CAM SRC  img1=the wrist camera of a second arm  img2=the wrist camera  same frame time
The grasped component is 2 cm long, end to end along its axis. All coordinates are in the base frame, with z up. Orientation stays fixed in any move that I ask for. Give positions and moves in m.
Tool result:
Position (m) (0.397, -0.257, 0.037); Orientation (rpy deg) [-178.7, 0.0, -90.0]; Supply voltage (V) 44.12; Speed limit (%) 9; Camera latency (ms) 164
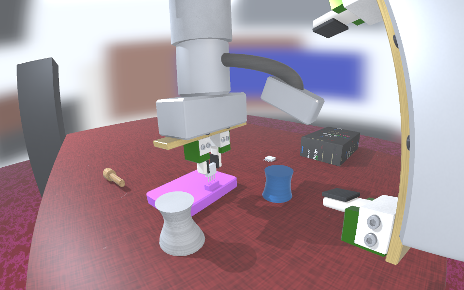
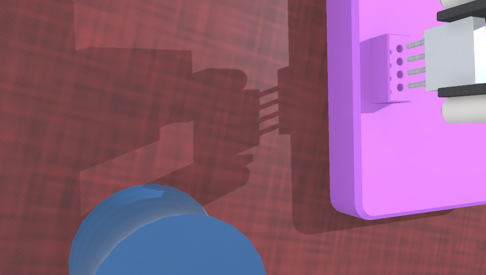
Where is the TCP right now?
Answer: (0.397, -0.257, 0.037)
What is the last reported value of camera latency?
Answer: 164 ms
